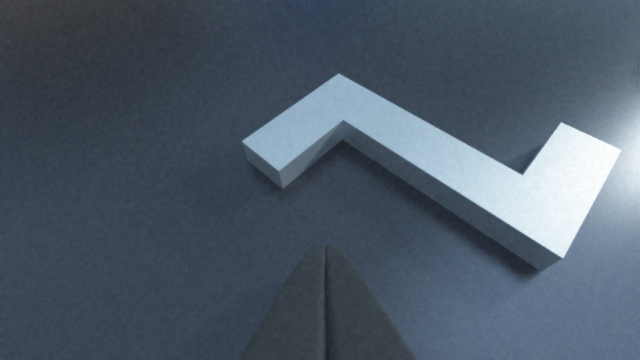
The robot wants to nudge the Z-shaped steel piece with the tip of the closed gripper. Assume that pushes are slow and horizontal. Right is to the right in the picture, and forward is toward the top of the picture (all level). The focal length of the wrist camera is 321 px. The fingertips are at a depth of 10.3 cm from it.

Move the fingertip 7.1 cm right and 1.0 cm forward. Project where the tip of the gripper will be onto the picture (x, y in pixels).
(535, 226)

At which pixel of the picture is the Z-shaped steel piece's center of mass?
(422, 155)

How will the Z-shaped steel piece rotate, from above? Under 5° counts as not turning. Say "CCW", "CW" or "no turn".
CCW
